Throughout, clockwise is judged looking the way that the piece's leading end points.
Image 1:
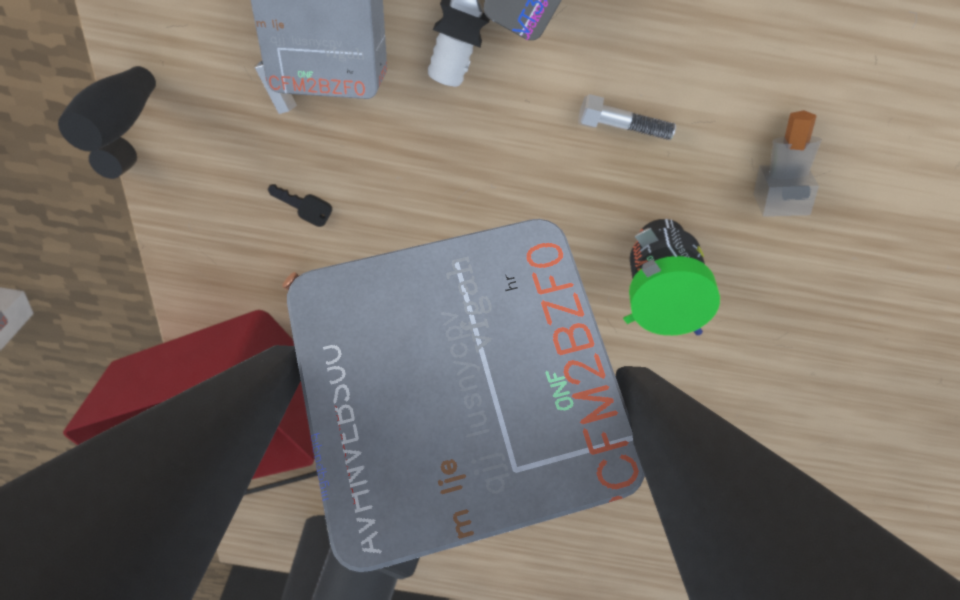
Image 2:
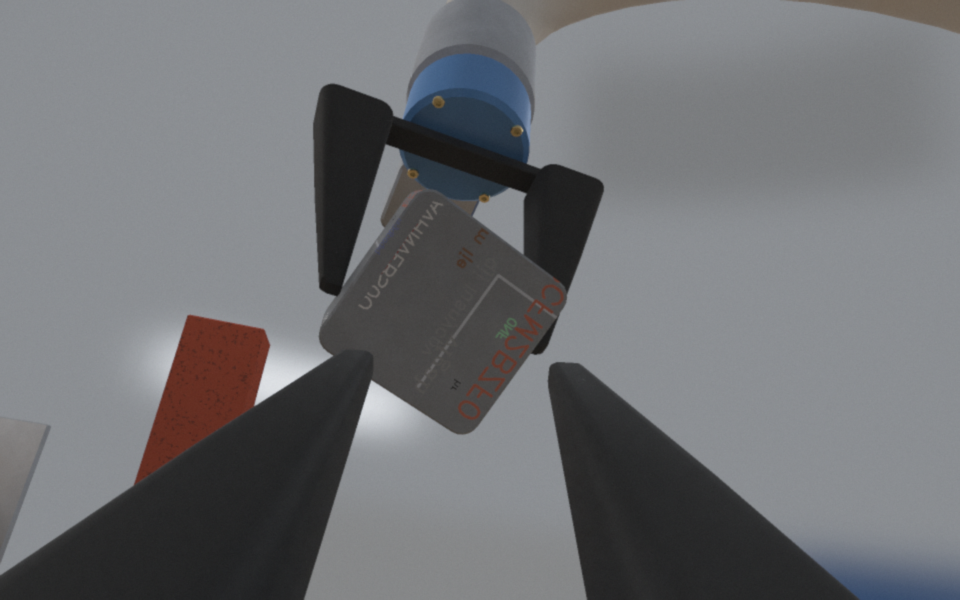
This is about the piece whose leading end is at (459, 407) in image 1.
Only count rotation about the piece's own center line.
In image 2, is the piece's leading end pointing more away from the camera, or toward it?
toward
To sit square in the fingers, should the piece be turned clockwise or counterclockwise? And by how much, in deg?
clockwise, 18°
